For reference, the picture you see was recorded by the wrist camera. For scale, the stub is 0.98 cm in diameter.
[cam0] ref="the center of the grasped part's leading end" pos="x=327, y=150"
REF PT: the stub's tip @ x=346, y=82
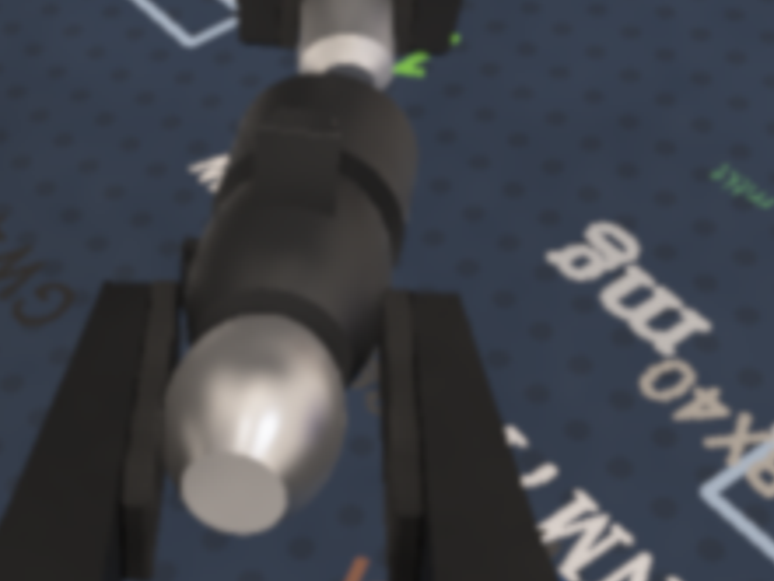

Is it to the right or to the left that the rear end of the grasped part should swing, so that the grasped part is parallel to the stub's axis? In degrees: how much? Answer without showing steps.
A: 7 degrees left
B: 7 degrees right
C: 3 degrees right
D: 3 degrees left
B

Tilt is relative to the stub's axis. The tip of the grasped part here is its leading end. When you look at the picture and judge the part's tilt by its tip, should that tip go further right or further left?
The tip should go further left.

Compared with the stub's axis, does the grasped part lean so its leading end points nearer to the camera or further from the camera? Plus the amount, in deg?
18 degrees further

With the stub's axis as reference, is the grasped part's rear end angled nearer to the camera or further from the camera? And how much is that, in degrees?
18 degrees nearer
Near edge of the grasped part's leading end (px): x=331, y=70
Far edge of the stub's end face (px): x=346, y=101
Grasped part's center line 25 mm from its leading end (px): x=288, y=291
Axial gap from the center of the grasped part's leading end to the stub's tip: 8.3 mm
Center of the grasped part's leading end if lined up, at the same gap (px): x=346, y=141
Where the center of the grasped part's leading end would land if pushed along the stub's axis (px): x=328, y=91
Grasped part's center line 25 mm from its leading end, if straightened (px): x=323, y=354
